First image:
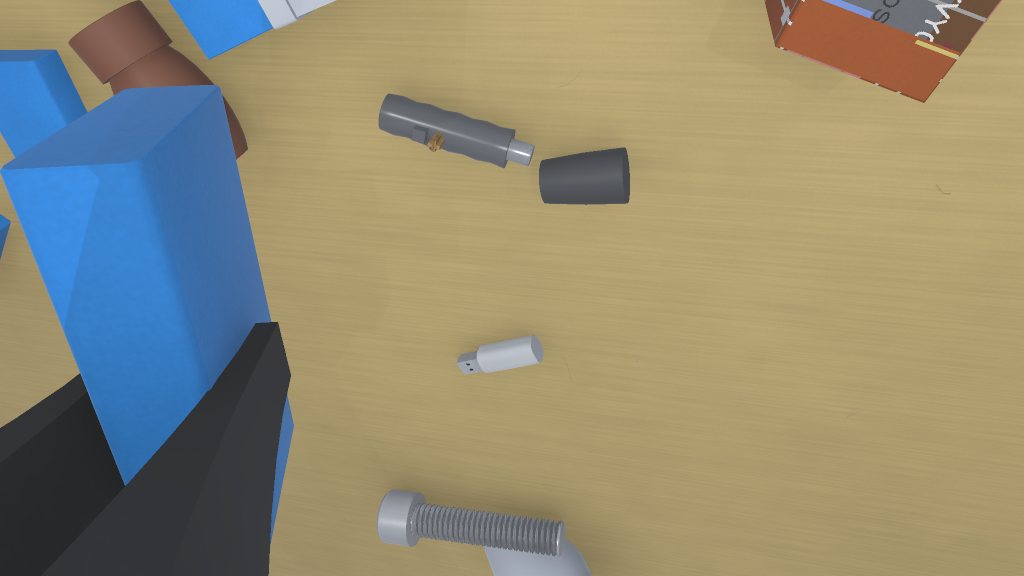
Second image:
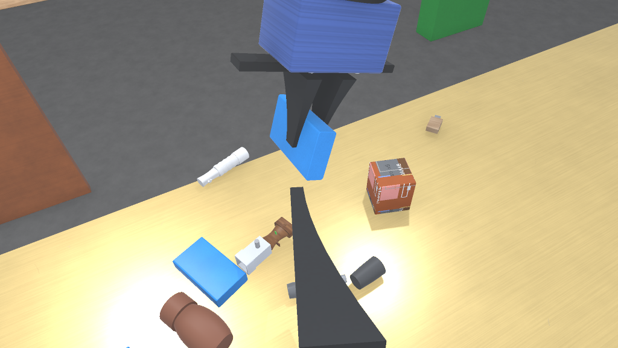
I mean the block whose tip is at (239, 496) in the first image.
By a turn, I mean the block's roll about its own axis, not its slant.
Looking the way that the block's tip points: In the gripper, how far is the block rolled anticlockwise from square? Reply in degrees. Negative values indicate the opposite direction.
5

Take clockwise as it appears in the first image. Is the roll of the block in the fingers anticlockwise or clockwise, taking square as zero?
anticlockwise

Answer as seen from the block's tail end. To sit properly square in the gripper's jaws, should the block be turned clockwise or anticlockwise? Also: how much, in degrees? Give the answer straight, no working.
clockwise, 5 deg

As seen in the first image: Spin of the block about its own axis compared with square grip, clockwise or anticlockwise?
anticlockwise
